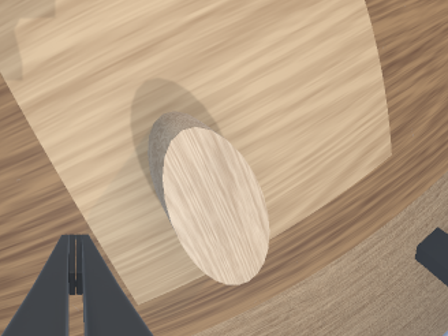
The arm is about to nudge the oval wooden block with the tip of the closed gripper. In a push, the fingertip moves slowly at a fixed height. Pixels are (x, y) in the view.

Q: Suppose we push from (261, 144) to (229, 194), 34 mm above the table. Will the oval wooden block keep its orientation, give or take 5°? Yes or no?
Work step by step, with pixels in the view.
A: In the view, it goes mostly down.
The center of mass is at (211, 203). Projected to the push's height, it's at (217, 211).
The push's line passes through the center of mass.
Pushing down, through the center of mass, slides it with almost no turn.
Answer: Yes
